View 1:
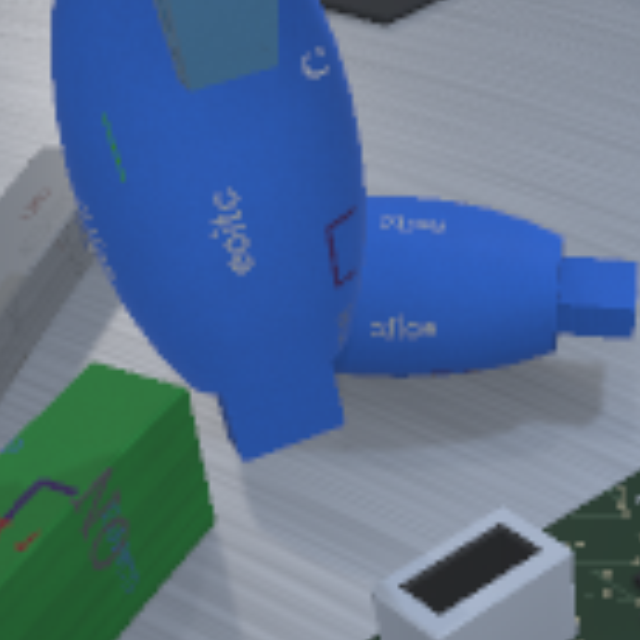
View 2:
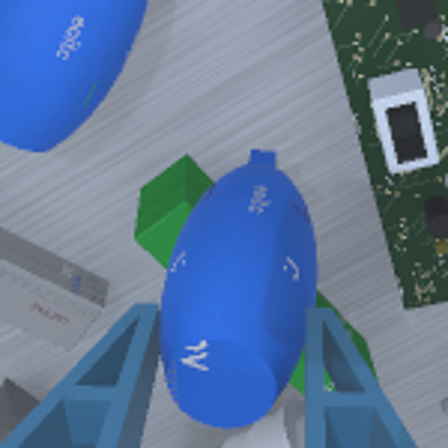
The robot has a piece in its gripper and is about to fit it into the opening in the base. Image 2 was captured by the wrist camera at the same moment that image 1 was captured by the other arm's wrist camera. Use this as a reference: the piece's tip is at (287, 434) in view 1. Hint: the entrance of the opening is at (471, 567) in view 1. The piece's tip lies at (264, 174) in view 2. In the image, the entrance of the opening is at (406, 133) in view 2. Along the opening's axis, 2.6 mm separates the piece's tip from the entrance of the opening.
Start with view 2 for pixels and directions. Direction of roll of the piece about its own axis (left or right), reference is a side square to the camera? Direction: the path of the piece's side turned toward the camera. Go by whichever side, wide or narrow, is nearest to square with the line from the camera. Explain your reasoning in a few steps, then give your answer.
Across its tip, its midline runs from (252, 173) to (276, 174)
Square to the camera, that would run from (253, 172) to (276, 176)
So it's rolled about 10° left
Answer: Left
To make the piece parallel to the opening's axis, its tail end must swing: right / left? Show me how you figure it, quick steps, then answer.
Tip at (264, 174)
50 mm back along its center line: (233, 324)
If it were straight, that would be at (248, 322)
The difference has a component of 15.3 px left
At about 5.85 px/mm, that's 15.3 / 5.85 = 2.6 mm
Its tail end leans asin(2.6 / 50) = 3° that way, so its tip points right
Answer: Right
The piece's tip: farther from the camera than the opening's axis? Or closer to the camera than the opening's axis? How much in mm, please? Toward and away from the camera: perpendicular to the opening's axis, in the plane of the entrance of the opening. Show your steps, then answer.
View 2: tip at (264, 174), opening at (406, 133)
View 1: tip at (287, 434), opening at (471, 567)
Let g be the gap along the axis, d the offset away from view 2's camera, and s the offset to the right in view 2
s ≈ -32.5 mm
In view 2 it looks 1.2 mm out along the axis: 0.47 g + 0.87 d + 0.18 s = 1.2
In view 1 it looks 19.3 mm out along the axis: 0.76 g - 0.27 d - 0.59 s = 19.3
Solving: g = 2.6 mm, d = 6.7 mm
Answer: Farther, 6.7 mm
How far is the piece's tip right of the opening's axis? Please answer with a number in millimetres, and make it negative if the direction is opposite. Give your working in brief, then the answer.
Tip at (264, 174), opening at (406, 133)
Gap along the axis ≈ 2.6 mm
Pushed straight in, it lands at (265, 168)
Its miss has a component of 143.1 px left
Scale that way ≈ 4.41 px/mm
Offset = 143.1 / 4.41 = 32.4 mm
Answer: -32.4
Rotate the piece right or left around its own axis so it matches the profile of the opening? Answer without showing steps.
Left
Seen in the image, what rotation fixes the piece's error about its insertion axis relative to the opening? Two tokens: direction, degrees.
anticlockwise 17
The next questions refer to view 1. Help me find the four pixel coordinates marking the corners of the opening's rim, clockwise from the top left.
(405, 586), (500, 526), (536, 549), (440, 611)
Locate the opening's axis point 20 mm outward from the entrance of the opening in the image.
(450, 413)
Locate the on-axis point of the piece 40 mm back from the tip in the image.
(209, 130)
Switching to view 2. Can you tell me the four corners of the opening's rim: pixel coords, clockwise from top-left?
(387, 110), (413, 104), (425, 156), (399, 162)
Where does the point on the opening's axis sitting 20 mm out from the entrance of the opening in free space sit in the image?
(417, 179)
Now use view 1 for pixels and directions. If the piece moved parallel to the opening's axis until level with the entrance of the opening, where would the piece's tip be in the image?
(291, 451)
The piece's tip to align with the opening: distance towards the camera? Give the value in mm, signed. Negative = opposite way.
+28.2
